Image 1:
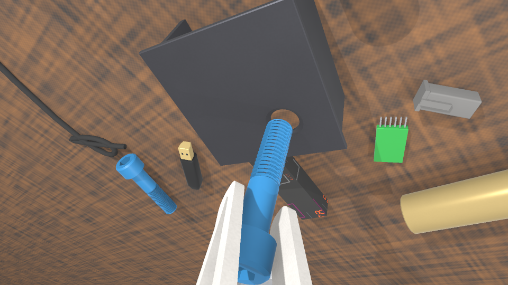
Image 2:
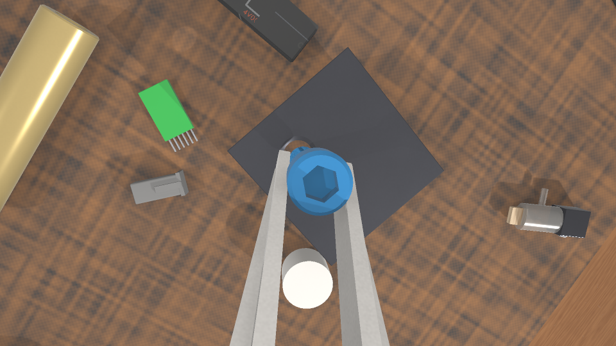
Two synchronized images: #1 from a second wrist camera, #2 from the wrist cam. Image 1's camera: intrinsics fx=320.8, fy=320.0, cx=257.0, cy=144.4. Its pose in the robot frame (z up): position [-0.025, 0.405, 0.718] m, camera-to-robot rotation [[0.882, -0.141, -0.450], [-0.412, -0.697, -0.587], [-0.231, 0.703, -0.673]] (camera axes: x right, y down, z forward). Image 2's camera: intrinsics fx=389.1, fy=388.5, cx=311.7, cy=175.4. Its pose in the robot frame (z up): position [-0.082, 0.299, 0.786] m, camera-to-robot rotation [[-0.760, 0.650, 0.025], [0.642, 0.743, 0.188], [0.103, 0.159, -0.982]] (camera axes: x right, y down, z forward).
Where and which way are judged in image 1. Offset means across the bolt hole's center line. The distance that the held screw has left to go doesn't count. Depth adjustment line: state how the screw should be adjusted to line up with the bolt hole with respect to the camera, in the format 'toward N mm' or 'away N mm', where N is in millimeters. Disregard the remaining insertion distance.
away 2 mm
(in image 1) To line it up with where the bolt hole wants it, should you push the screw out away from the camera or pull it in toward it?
Push out
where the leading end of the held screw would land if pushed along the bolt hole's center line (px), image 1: (282, 119)
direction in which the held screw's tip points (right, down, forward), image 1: [0.23, -0.71, 0.66]
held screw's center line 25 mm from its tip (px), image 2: (307, 166)
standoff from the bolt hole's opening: 6 mm
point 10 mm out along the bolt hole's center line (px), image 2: (299, 157)
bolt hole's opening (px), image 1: (284, 122)
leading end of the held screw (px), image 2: (302, 159)
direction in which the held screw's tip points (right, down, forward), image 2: [-0.10, -0.15, 0.98]
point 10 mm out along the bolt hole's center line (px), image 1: (280, 137)
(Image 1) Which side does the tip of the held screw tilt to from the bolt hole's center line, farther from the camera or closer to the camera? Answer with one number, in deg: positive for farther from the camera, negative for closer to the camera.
-1
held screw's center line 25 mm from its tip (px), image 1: (267, 171)
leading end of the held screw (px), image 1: (279, 128)
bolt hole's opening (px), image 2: (298, 155)
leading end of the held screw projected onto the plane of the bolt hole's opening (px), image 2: (301, 158)
